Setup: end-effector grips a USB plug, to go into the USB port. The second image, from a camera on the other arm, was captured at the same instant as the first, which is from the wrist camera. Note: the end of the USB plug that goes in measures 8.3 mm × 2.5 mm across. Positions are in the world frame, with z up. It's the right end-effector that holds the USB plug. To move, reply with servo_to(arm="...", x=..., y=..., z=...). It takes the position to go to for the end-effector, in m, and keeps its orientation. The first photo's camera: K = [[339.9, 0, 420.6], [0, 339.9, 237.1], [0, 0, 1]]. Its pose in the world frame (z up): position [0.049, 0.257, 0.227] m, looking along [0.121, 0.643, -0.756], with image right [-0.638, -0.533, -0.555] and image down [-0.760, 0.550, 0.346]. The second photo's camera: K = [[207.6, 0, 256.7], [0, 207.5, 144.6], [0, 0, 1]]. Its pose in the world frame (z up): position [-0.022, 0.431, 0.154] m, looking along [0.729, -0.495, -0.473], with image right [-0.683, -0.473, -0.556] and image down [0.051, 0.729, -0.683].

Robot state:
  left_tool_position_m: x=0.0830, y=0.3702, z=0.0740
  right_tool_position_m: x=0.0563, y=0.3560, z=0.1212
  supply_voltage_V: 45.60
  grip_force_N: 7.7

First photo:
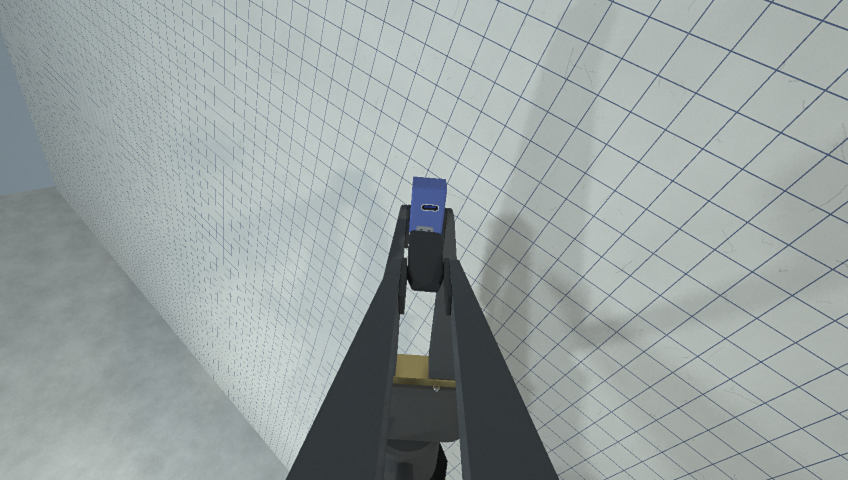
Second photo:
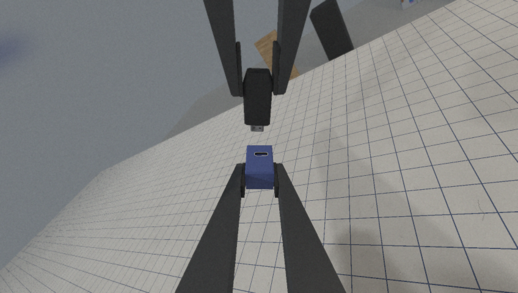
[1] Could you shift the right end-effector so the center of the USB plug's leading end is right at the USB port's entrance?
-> servo_to(arm="right", x=0.0652, y=0.3589, z=0.1029)
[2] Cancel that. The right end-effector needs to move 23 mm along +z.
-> servo_to(arm="right", x=0.0563, y=0.3560, z=0.1442)
